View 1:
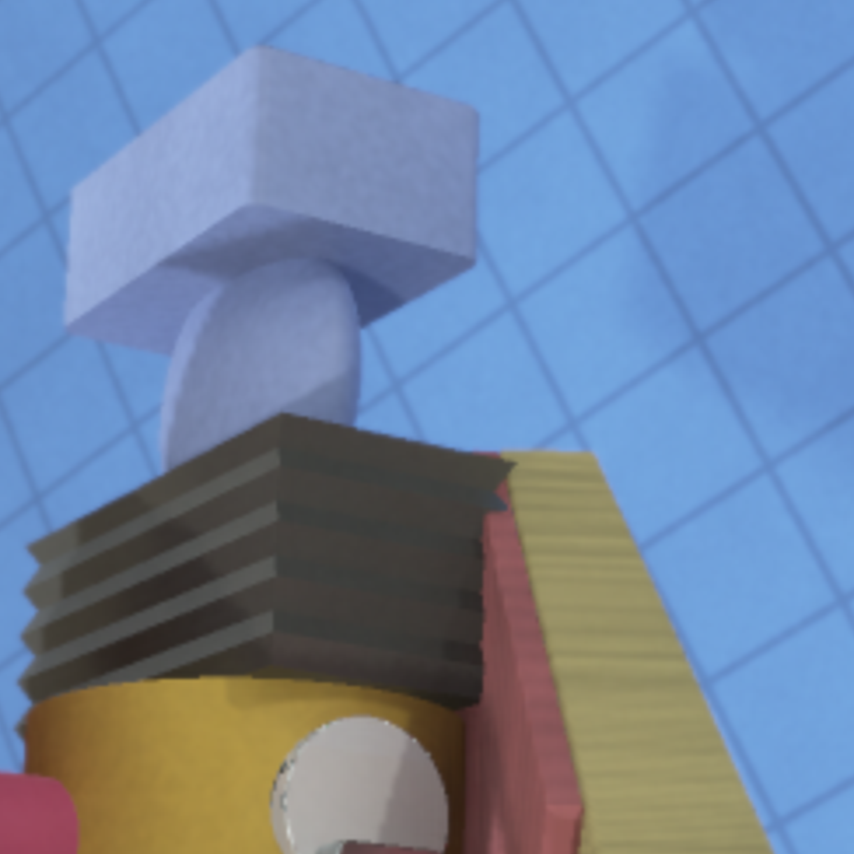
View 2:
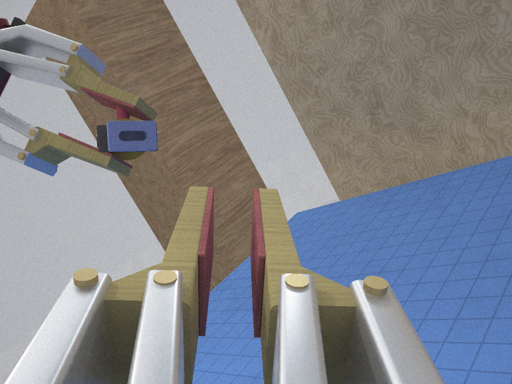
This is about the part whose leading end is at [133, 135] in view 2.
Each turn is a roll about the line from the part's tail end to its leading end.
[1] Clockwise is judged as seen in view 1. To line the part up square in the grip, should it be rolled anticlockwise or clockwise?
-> anticlockwise
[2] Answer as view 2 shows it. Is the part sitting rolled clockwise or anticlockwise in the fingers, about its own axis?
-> anticlockwise
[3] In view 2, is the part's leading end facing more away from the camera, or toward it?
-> toward
